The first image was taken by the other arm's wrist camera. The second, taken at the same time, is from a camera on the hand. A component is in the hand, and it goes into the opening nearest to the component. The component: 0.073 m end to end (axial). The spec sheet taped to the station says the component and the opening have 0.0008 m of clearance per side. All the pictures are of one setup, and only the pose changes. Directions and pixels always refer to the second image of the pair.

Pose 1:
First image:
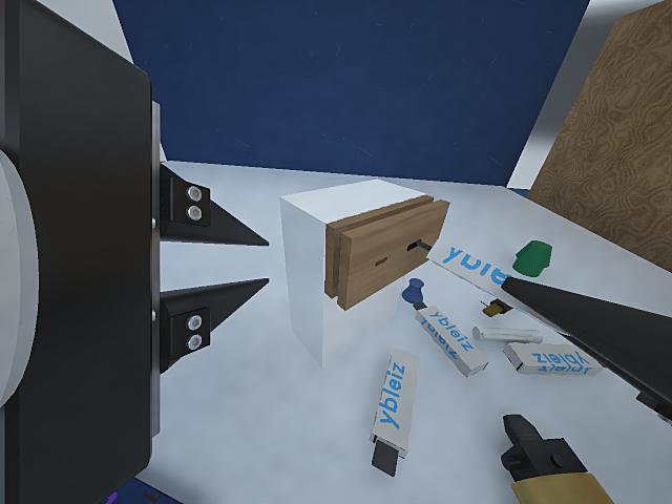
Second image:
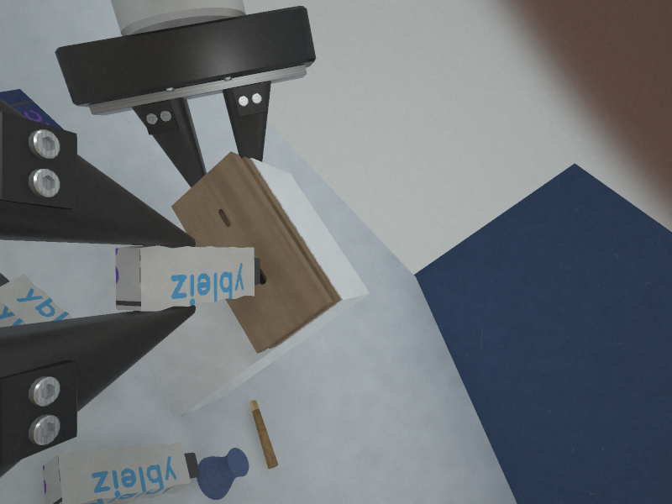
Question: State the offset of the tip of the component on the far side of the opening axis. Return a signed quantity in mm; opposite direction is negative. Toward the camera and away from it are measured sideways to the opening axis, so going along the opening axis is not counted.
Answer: -2

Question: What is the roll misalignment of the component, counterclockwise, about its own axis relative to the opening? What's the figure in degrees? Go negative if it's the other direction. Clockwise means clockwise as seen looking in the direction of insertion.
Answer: -35

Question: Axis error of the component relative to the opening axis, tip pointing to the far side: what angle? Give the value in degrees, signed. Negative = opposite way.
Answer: -2

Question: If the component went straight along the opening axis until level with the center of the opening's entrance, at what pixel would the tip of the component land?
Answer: (260, 270)

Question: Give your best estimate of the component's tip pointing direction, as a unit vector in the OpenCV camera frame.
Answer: [0.39, -0.02, 0.92]

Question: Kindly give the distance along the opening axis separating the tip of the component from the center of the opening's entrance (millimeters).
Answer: 2

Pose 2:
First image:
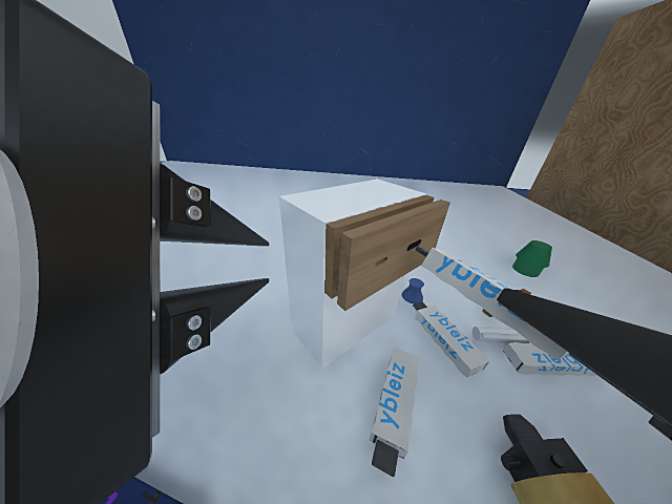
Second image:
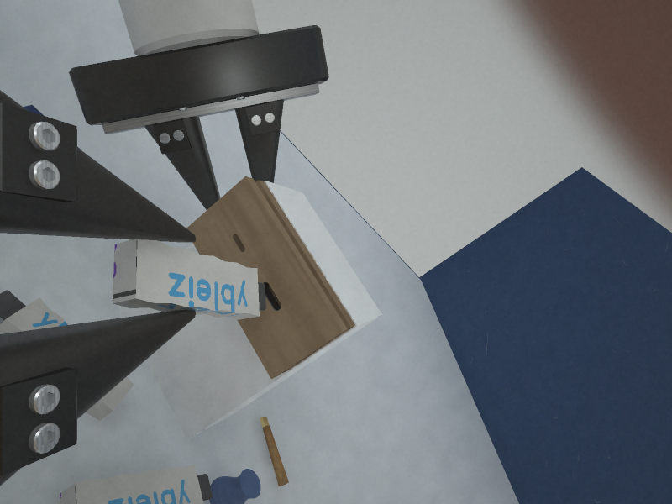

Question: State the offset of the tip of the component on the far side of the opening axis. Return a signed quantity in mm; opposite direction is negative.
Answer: +1

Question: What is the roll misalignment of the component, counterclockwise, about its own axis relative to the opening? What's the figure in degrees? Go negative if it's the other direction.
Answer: -24

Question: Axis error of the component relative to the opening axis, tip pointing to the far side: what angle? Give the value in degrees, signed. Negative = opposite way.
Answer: -5

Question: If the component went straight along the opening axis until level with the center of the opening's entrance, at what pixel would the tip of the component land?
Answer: (269, 296)

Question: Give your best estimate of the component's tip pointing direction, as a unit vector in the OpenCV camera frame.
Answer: [0.45, 0.18, 0.87]

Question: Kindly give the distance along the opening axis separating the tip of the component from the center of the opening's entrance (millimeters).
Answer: 6

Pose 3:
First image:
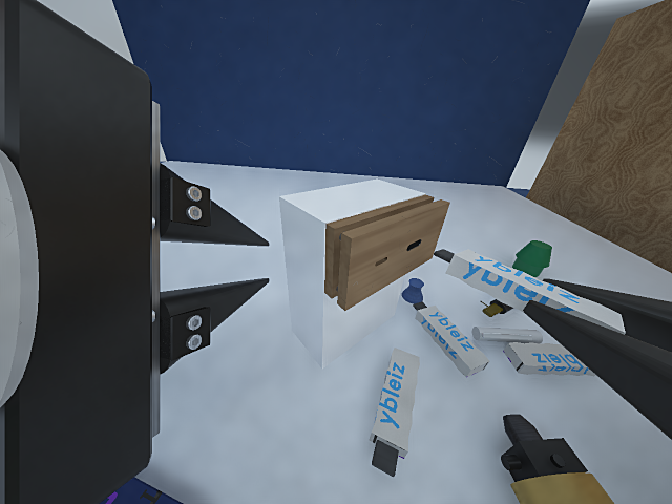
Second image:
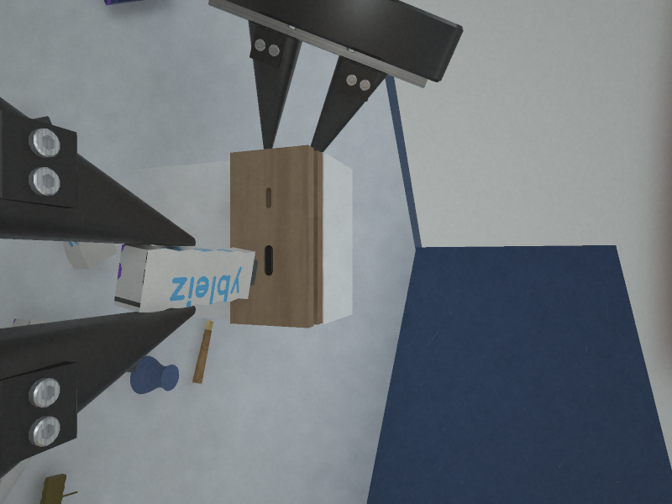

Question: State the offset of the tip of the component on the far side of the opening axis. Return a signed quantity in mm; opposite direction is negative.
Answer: 0

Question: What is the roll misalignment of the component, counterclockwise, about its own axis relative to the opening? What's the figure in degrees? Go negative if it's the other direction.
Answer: -10

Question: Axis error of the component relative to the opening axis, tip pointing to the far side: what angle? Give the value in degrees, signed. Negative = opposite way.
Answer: 0

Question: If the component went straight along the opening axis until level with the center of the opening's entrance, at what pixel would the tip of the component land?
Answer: (268, 271)

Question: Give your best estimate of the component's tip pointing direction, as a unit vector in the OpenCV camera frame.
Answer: [0.35, 0.00, 0.94]

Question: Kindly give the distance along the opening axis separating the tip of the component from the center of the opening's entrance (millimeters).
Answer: 13
